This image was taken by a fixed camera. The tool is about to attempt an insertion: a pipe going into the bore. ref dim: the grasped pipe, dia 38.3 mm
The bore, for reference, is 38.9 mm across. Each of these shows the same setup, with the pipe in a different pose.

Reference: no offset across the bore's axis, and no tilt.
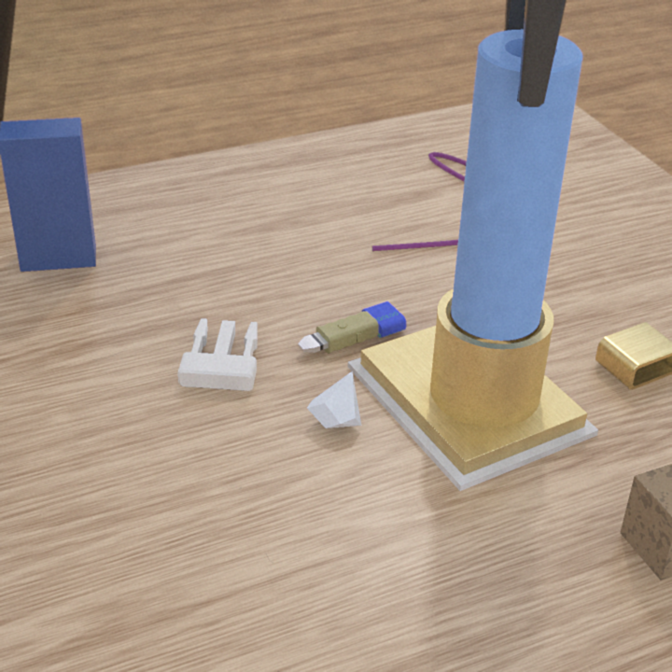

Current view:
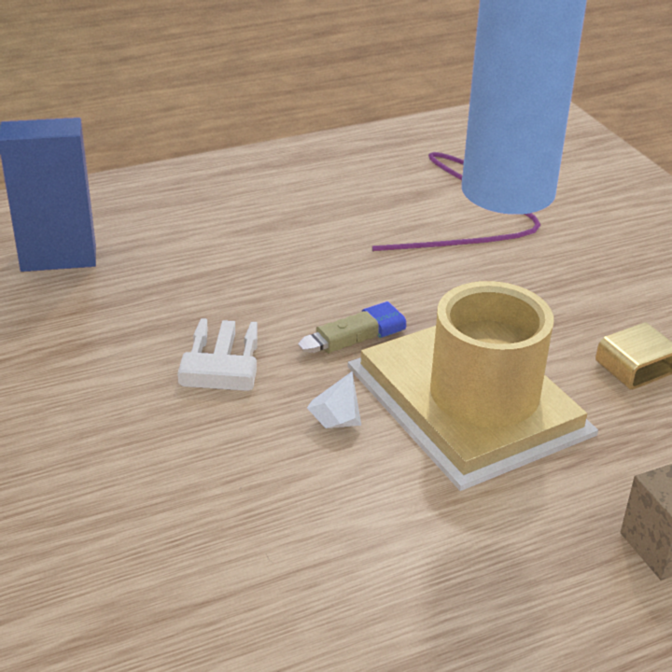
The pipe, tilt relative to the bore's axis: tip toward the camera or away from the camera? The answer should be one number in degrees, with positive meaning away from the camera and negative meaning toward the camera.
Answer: 1
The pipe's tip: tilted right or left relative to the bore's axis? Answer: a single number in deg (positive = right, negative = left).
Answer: 0
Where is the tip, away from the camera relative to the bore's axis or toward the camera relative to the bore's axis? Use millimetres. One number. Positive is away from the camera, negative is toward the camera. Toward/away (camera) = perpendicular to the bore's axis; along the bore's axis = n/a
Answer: 7.4
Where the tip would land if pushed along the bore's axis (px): (493, 303)
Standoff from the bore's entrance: 57.2 mm

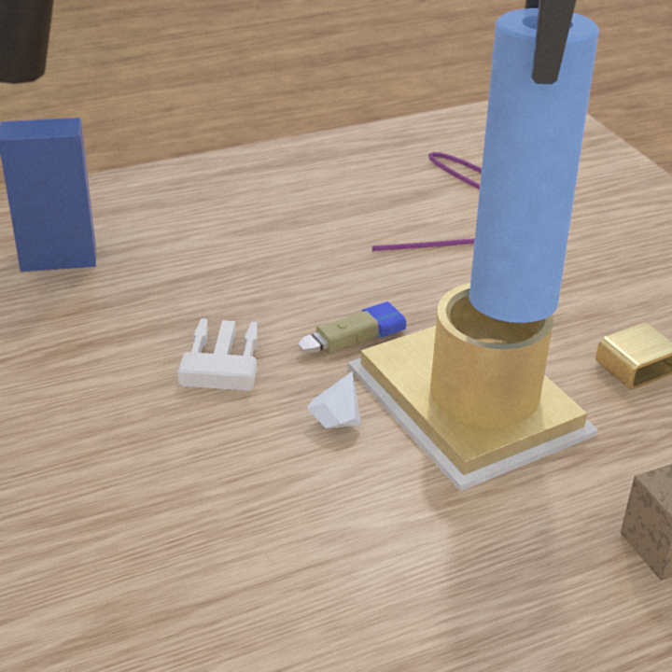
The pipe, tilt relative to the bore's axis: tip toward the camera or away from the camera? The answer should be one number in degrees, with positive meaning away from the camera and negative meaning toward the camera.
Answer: -4
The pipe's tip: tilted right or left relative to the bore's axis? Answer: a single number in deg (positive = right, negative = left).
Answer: 1
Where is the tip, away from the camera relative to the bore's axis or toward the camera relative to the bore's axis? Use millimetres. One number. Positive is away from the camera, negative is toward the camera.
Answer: 5.3
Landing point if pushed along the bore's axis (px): (512, 309)
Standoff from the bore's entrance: 5.4 mm

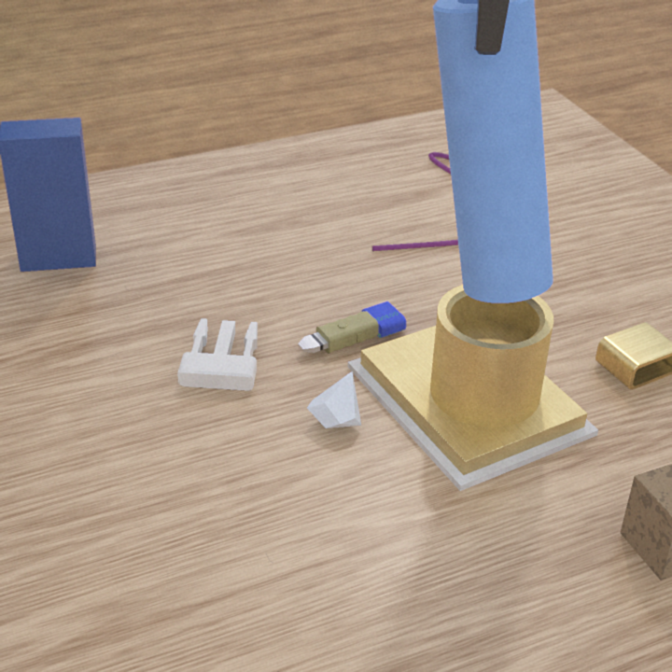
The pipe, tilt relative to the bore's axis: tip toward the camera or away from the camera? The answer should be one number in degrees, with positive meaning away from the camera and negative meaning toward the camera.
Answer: -8
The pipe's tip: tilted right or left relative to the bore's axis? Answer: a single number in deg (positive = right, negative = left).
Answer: 12
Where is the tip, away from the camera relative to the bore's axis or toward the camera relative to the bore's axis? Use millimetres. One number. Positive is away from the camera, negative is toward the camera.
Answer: 5.6
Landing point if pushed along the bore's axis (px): (504, 307)
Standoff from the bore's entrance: 12.9 mm

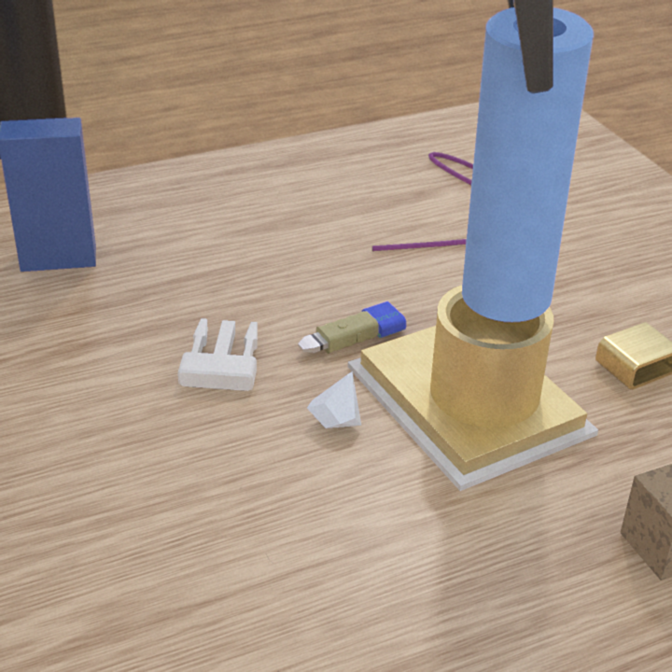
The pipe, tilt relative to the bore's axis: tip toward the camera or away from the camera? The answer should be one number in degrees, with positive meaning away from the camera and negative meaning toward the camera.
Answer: 3
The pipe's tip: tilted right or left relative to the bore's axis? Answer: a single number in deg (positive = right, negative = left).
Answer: 1
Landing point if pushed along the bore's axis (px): (503, 314)
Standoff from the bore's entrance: 10.9 mm
